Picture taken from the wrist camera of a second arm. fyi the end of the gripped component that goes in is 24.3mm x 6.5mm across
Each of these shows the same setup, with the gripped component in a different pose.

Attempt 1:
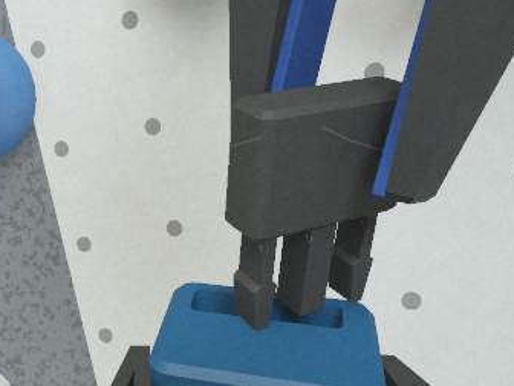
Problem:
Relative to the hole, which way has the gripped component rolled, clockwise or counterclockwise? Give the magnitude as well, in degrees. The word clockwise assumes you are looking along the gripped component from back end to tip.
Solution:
38° counterclockwise

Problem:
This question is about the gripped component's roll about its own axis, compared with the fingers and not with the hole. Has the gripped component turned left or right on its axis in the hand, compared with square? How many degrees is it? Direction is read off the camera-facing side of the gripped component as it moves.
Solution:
28° left

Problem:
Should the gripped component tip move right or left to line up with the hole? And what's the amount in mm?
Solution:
5 mm left

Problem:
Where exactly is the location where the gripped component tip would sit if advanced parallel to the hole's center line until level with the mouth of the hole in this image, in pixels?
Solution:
(298, 308)

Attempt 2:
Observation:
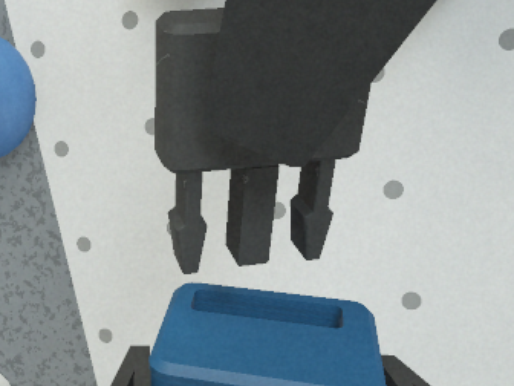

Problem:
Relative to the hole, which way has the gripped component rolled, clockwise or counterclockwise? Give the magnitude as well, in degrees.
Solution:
24° counterclockwise

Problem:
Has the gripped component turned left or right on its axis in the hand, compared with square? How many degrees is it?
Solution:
30° right

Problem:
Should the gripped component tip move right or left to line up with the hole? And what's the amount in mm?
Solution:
4 mm right

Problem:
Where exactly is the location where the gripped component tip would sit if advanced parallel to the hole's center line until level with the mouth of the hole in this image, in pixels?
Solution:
(239, 322)

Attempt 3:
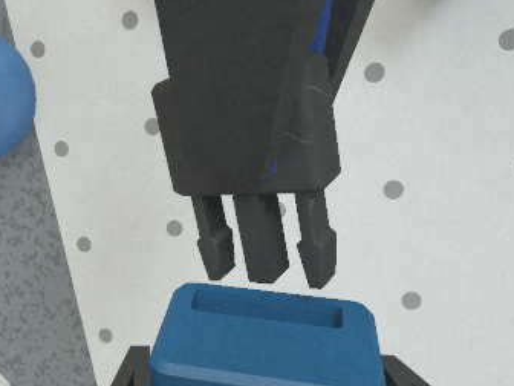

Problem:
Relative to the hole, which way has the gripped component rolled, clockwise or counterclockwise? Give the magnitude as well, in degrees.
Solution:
23° clockwise

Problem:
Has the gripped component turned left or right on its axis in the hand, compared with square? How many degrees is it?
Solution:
1° right

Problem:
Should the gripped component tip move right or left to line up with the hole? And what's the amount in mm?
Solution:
0 mm

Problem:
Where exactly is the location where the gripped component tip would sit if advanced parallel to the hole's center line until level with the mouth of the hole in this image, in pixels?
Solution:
(268, 291)

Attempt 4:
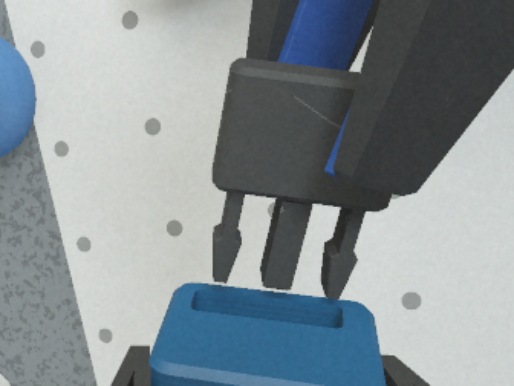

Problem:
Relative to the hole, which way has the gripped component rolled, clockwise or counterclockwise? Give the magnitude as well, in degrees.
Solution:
8° counterclockwise

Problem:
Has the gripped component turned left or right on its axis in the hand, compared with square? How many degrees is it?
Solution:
29° left

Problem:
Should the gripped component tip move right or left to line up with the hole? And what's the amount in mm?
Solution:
1 mm left

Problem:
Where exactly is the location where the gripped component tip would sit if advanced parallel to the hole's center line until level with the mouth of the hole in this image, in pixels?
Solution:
(273, 292)
